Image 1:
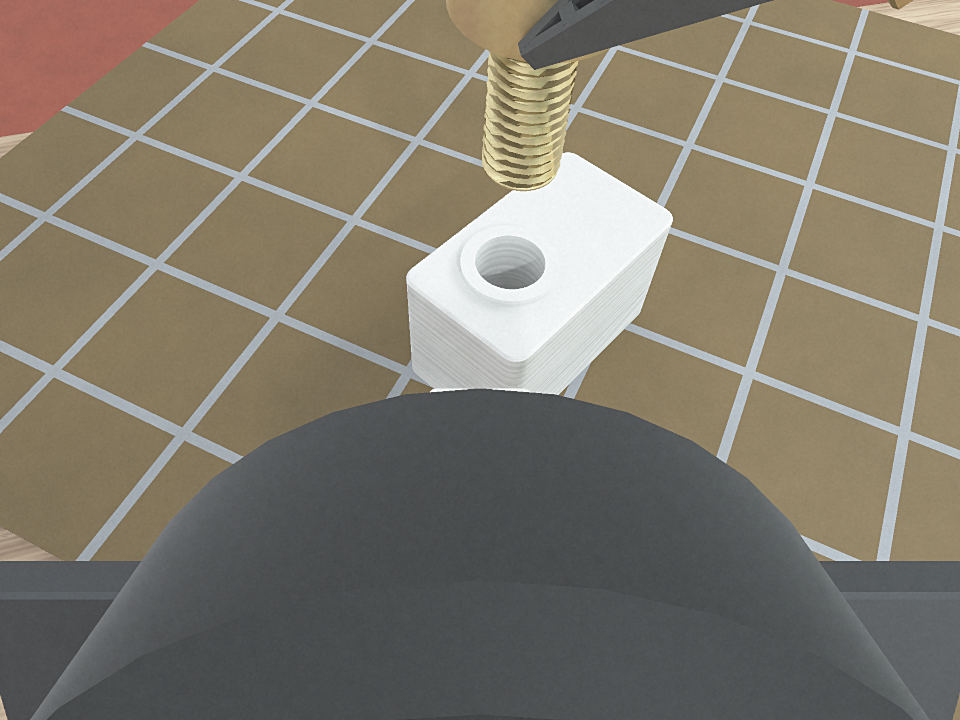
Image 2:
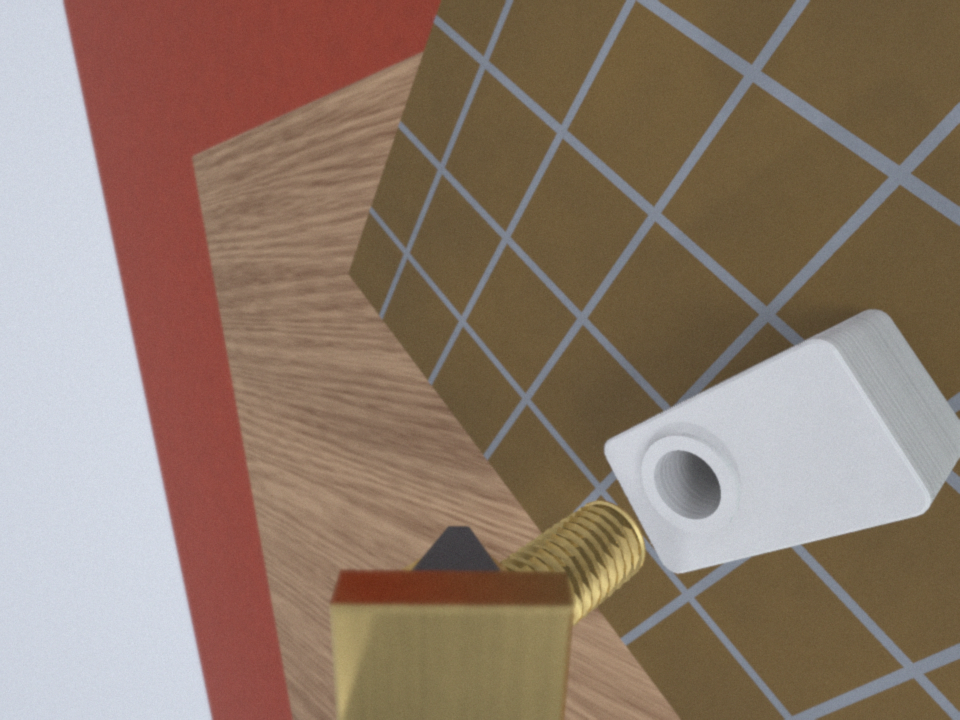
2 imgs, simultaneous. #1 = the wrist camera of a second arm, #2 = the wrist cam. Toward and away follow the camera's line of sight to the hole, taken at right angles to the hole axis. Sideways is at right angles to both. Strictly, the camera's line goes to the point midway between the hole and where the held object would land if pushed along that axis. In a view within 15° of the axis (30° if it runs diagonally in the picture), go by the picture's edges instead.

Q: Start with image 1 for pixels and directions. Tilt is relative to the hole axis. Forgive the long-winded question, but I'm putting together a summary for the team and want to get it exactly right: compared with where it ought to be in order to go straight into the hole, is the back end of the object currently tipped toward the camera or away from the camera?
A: Toward
